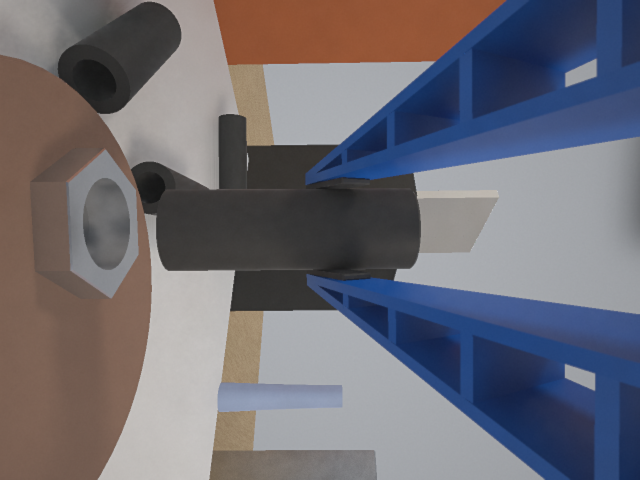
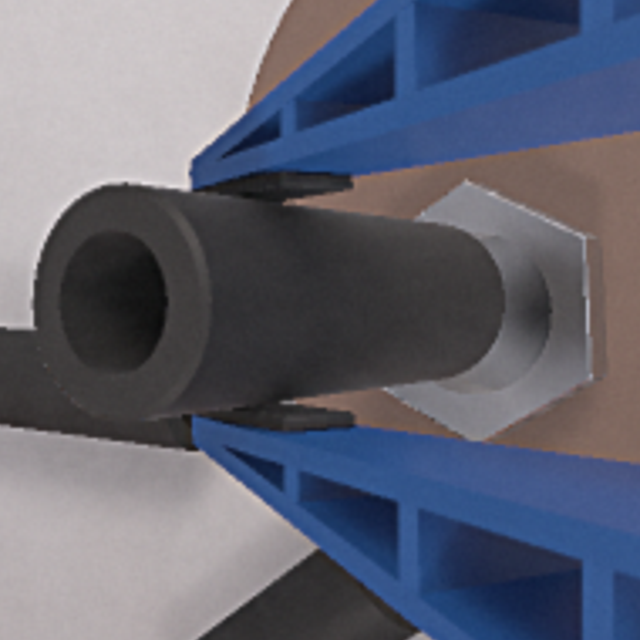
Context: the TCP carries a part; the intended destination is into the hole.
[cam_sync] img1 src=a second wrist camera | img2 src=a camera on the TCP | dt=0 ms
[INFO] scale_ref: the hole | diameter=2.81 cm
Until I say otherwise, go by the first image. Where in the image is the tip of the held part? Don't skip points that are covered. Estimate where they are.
x=170, y=230

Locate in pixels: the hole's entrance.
x=109, y=224

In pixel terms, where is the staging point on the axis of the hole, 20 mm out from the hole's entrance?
x=174, y=223

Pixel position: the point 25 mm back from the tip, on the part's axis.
x=252, y=229

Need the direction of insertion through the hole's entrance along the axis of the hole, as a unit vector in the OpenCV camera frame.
[-1.00, 0.01, 0.01]

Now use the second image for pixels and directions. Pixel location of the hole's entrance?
x=470, y=313

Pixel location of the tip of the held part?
x=430, y=301

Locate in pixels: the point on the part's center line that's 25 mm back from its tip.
x=350, y=302

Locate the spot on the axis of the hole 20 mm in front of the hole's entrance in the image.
x=423, y=315

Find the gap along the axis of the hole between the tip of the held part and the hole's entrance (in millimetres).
19.1

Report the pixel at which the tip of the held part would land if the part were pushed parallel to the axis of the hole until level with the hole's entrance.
x=474, y=301

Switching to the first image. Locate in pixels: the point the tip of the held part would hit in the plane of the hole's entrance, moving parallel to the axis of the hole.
x=107, y=231

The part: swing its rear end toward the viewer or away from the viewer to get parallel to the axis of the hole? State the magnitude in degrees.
2 degrees toward

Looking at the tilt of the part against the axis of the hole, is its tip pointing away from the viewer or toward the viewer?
toward

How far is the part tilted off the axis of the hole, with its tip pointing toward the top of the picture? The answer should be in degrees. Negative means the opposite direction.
0
